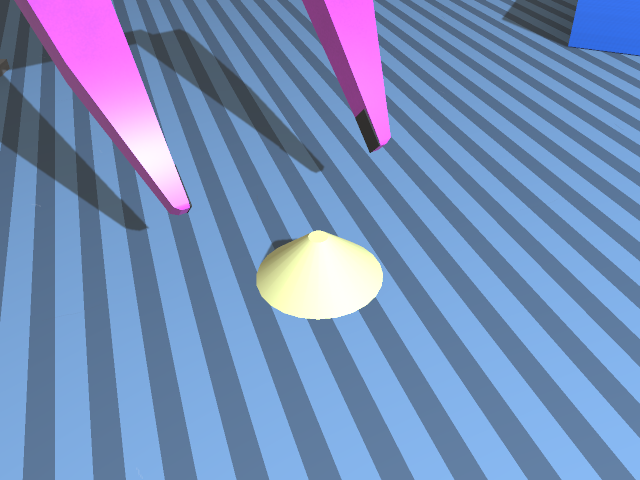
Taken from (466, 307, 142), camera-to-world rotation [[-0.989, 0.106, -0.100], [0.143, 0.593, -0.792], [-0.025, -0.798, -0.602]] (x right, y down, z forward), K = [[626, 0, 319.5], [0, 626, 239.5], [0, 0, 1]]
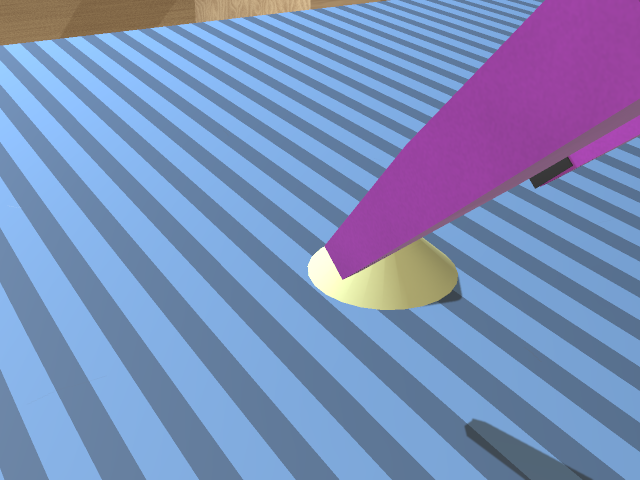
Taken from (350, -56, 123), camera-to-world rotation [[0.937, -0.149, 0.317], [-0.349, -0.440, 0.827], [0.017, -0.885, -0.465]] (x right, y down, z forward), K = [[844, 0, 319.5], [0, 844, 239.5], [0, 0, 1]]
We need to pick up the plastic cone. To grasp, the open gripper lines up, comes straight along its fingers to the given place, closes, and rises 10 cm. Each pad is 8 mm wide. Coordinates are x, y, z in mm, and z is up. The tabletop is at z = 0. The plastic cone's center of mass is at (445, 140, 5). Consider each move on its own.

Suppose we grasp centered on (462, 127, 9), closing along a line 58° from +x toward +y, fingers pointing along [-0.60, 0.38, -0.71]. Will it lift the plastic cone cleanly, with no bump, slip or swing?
No.

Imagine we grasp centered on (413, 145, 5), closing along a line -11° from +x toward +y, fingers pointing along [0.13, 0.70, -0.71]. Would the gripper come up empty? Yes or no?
Yes
